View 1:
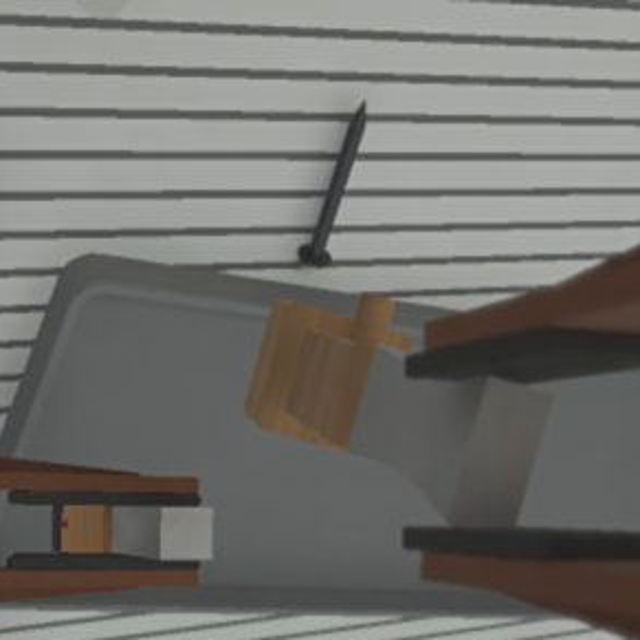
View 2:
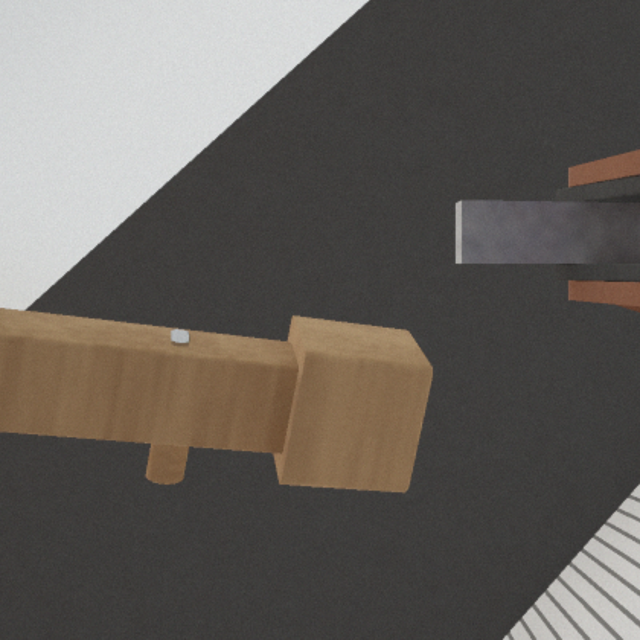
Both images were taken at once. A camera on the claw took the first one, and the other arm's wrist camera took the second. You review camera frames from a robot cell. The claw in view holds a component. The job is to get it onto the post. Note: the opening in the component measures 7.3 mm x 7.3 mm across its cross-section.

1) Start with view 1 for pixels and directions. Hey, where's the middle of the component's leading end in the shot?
[316, 372]

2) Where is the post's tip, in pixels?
[186, 533]

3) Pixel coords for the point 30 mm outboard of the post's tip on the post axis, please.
[254, 539]

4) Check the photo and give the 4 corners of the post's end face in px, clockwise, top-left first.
[161, 507], [212, 507], [212, 559], [160, 559]

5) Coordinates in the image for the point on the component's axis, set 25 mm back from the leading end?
[350, 389]

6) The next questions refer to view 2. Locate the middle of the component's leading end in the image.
[408, 408]

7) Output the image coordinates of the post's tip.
[458, 232]

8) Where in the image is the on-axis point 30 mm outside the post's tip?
[163, 230]

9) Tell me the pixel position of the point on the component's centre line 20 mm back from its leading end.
[237, 391]

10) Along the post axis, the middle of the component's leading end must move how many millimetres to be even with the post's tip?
4 mm

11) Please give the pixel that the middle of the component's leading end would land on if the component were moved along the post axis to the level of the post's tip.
[444, 407]

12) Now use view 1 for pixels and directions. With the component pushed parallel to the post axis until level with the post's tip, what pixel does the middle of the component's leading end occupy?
[305, 375]

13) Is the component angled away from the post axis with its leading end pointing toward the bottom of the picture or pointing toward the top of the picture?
Up

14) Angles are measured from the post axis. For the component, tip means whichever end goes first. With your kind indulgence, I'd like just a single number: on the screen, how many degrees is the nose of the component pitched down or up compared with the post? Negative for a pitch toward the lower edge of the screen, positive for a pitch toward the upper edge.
+8°

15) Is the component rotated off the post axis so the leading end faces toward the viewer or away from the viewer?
Away

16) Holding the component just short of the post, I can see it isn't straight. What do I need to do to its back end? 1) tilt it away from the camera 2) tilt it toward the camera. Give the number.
1

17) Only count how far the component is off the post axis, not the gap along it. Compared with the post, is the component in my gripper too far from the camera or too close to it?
It's too far from the camera.

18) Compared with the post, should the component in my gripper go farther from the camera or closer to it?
It should go closer to the camera.

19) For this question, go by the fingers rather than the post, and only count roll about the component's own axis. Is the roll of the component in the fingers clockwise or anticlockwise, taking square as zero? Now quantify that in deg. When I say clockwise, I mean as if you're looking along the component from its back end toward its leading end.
14° clockwise

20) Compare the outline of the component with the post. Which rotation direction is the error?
Clockwise

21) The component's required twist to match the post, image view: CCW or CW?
CCW
